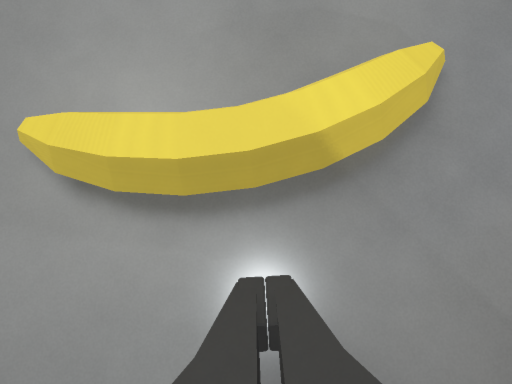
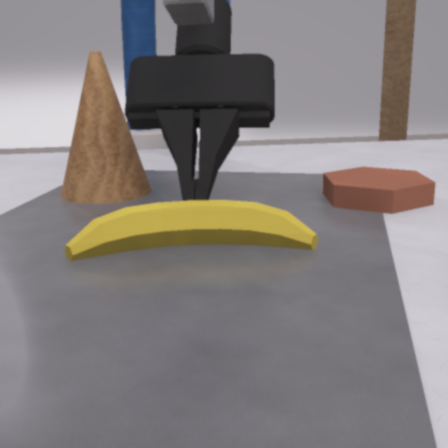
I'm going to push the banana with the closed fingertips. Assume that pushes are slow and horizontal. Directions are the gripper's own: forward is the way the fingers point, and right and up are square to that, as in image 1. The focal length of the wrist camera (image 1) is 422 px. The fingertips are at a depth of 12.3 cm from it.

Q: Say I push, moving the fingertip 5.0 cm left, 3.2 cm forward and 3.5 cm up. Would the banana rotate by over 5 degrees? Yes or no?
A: Yes

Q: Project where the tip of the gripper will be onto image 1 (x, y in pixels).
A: [103, 148]

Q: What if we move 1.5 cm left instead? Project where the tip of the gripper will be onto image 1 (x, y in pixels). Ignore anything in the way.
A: [212, 291]

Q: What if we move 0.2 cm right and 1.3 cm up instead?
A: [269, 249]
